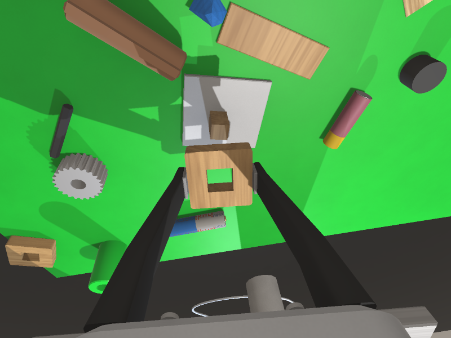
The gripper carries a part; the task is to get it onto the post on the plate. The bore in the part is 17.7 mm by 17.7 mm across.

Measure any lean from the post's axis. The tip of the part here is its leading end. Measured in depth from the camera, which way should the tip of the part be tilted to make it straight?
Toward the camera

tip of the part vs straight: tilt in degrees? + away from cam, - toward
+16°

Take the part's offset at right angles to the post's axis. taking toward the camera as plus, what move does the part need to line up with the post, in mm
+17.0 mm

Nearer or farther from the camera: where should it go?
nearer

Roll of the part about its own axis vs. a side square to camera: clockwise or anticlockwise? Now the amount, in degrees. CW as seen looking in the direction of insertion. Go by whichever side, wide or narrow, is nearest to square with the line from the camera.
1° clockwise

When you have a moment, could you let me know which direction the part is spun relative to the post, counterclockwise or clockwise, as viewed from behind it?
Counterclockwise

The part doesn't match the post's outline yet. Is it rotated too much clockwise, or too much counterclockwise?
It's rotated too much counterclockwise.

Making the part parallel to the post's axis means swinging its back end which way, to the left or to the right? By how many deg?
1° right
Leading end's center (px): (219, 172)
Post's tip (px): (219, 132)
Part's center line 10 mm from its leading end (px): (220, 179)
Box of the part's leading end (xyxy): [185, 141, 249, 199]
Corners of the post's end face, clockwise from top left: (211, 124), (229, 125), (227, 140), (210, 139)
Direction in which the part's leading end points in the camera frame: [-0.05, -0.44, 0.90]
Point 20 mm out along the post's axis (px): (222, 149)
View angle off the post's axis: 35°
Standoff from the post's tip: 24.3 mm
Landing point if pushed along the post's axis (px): (216, 151)
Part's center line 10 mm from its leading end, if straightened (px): (220, 182)
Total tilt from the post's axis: 16°
